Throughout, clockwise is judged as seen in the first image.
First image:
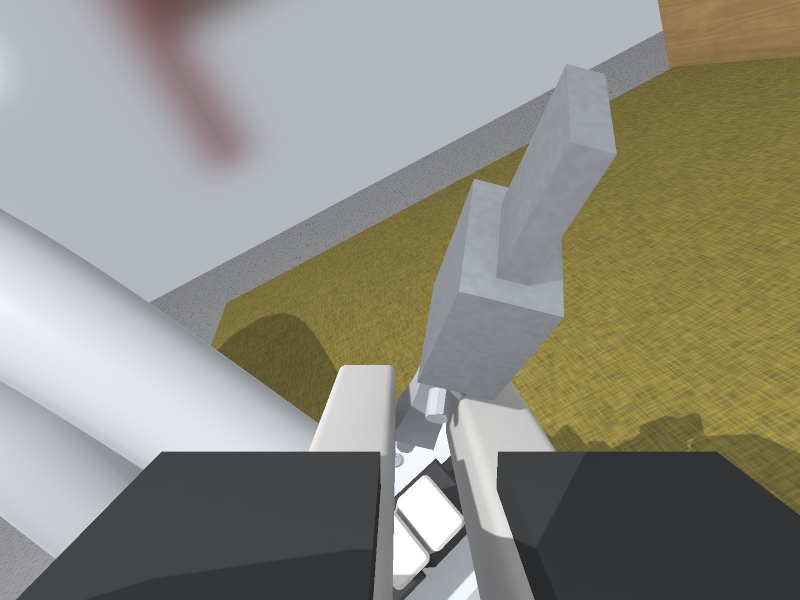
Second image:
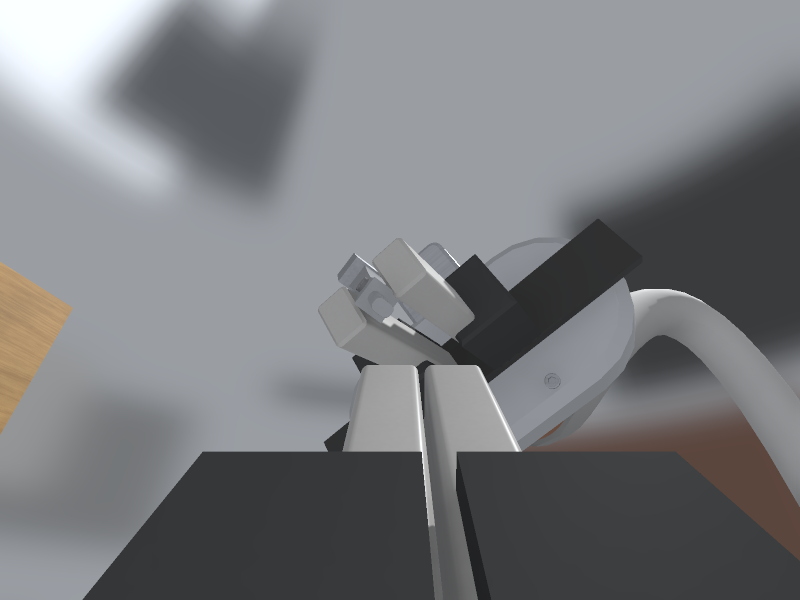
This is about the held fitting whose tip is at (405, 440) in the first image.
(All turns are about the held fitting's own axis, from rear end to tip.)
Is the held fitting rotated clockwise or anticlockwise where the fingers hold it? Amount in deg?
clockwise, 10°
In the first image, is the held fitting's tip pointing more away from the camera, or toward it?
away
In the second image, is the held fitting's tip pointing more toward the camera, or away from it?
toward
